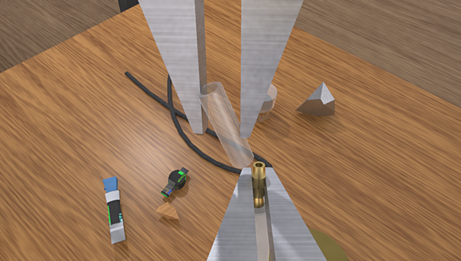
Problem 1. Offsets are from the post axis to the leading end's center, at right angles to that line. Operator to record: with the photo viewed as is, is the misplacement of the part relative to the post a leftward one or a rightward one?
Leftward
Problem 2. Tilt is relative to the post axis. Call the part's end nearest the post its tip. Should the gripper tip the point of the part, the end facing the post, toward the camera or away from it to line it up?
Toward the camera
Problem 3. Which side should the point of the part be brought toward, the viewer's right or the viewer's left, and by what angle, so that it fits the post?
The viewer's left, 19.9°
